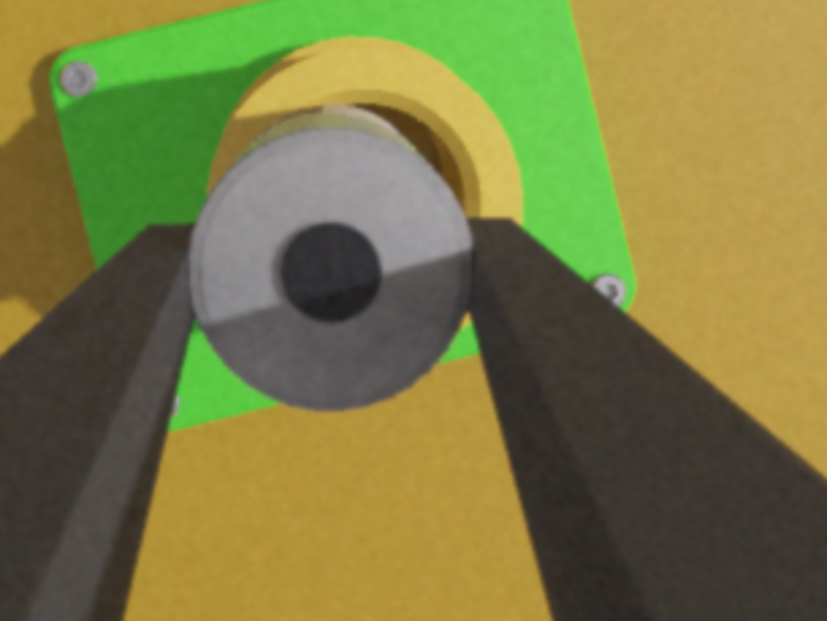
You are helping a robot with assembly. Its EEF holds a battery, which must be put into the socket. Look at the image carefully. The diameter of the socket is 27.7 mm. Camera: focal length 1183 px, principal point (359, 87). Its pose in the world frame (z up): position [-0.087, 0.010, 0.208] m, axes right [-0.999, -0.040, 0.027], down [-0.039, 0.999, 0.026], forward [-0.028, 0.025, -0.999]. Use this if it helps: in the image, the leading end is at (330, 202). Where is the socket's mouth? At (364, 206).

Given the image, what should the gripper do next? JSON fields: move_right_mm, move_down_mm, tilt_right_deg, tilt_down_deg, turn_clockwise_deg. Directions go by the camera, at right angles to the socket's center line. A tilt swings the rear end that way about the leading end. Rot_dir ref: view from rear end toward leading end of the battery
{"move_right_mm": 4.7, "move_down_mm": 0.9, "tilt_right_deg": 0, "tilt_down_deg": 0, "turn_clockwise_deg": 0}

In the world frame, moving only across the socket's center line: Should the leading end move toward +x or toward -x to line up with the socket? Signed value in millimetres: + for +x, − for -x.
-4.7

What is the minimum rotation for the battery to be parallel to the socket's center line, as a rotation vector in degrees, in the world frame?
[0, 0, 0]

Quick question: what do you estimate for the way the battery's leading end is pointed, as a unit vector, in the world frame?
[0.00, 0.00, -1.00]

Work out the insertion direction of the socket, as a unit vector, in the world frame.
[0.00, 0.00, -1.00]

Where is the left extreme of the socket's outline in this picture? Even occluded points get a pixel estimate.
(262, 206)

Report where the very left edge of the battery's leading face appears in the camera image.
(231, 202)

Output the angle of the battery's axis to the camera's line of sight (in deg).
7.1°

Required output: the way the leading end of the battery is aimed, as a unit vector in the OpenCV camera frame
[-0.03, -0.03, 1.00]

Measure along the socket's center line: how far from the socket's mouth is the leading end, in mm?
Can't tell exactly when looking along the axis: probably 0 to 7 mm. A side view would help.

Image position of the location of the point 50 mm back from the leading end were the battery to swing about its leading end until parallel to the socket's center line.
(331, 270)

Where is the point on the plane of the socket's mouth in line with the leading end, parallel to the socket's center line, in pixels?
(330, 199)
